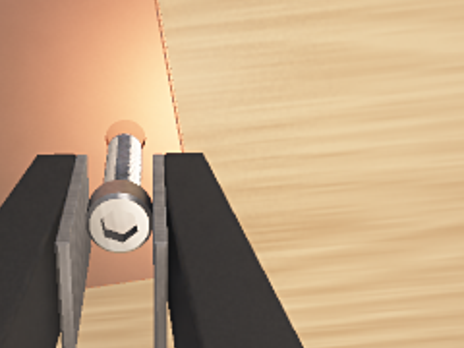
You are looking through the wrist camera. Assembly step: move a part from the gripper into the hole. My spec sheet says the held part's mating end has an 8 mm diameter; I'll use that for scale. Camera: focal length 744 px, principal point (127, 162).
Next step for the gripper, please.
It's lined up and straight, so guide it straight in.

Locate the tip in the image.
(124, 149)

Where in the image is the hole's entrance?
(125, 138)

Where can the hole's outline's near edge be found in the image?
(127, 119)

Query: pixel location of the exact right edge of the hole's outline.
(145, 140)

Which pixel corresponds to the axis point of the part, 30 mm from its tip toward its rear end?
(120, 207)

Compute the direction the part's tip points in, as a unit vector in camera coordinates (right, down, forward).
[0.02, -0.39, 0.92]

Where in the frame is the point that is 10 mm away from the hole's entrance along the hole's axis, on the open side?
(124, 154)

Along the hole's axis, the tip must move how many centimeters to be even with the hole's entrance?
0.7 cm

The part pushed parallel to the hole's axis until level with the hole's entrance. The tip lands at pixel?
(125, 137)
